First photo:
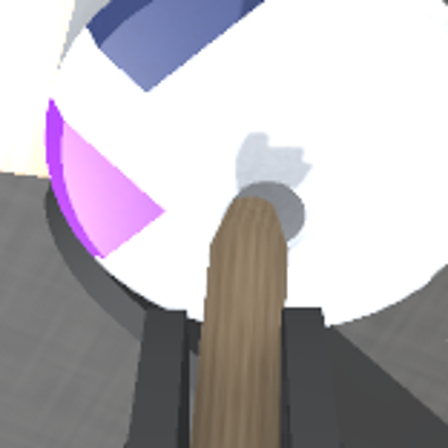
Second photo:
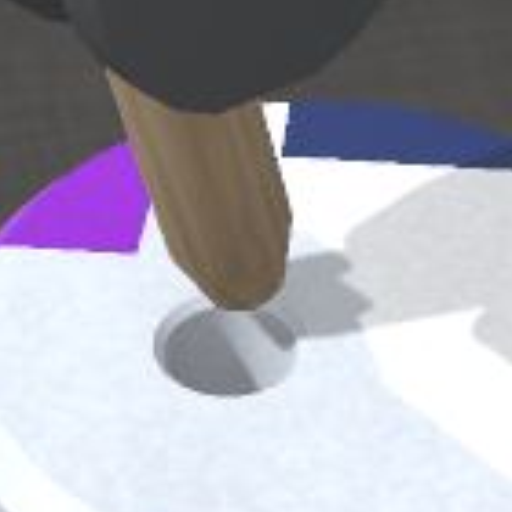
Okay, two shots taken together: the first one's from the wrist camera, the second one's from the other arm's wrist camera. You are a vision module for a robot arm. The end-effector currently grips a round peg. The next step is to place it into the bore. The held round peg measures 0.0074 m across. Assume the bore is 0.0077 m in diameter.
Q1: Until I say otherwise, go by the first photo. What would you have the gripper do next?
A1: Swing the round peg's back end 3° right and 15° toward the camera, pivoting on its tip. Move the round peg 1.5 mm right and 2.4 mm away from the camera. Then push it straight in.
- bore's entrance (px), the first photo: (266, 218)
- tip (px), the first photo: (251, 212)
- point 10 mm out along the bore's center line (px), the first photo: (267, 284)
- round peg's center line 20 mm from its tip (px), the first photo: (238, 398)
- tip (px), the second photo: (245, 279)
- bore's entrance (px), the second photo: (230, 341)
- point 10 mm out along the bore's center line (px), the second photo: (232, 199)
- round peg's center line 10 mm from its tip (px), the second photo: (207, 156)
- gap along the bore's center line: 2.2 mm
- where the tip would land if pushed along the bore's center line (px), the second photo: (245, 309)
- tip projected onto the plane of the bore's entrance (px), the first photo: (251, 198)
